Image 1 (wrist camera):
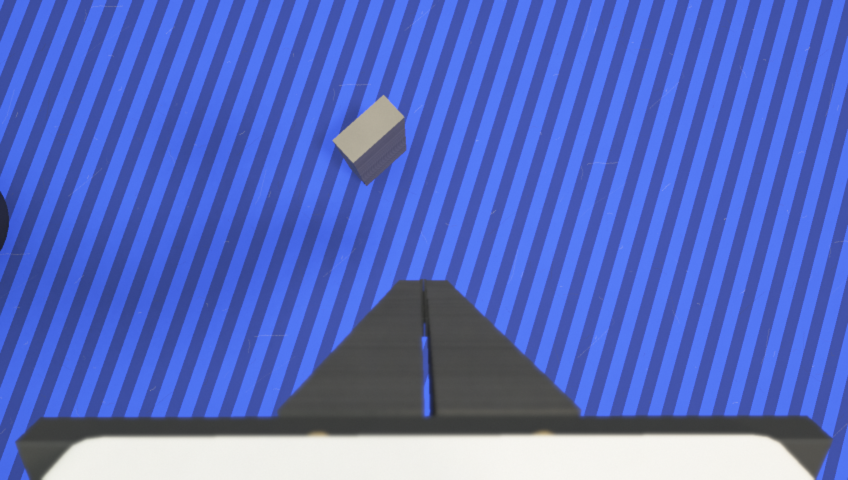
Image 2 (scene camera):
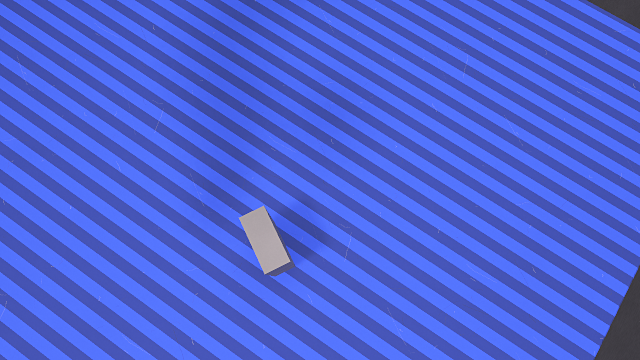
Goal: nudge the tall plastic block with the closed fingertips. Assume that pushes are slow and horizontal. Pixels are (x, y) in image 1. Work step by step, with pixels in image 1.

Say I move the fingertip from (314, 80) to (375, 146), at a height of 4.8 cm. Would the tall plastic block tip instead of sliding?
Center of mass: (374, 145)
The push is 4.8 cm up, and the edge of the base is 0.9 cm past the center of mass.
Tipping takes table friction over about 0.2, and most tables have more.
Answer: Yes.
